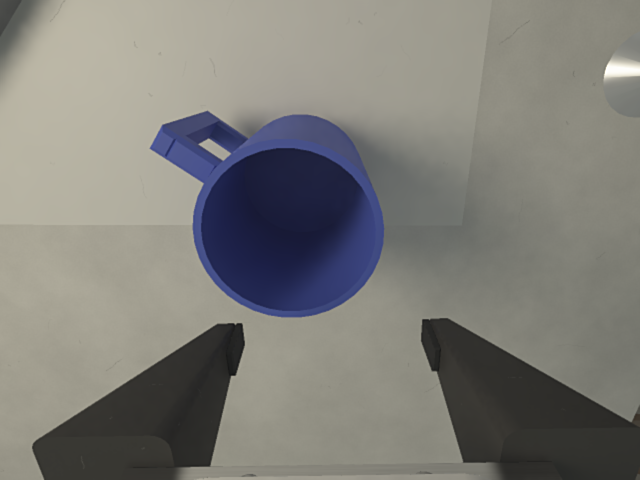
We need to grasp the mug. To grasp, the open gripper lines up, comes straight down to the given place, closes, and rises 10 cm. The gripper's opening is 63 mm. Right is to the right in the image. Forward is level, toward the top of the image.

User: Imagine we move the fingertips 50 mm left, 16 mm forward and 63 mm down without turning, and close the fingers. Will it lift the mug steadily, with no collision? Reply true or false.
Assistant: true
